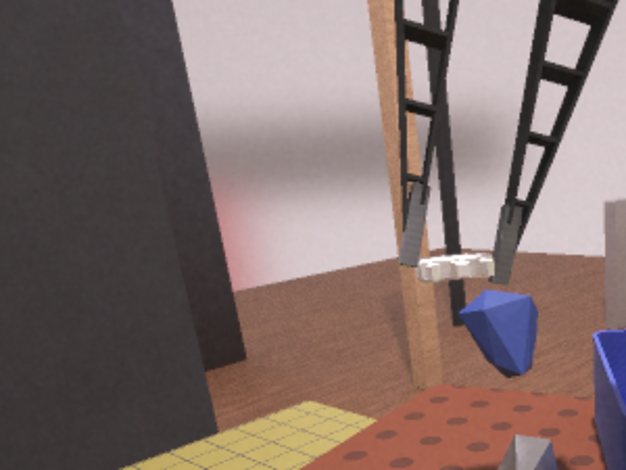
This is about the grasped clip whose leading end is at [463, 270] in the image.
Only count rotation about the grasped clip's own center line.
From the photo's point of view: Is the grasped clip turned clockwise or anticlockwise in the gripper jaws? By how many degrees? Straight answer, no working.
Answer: anticlockwise, 16°
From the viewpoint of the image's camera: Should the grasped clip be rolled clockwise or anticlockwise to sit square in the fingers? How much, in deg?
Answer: clockwise, 16°
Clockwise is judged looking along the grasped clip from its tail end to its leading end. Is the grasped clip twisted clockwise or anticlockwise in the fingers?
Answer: clockwise
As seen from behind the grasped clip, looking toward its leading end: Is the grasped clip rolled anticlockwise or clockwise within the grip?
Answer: clockwise
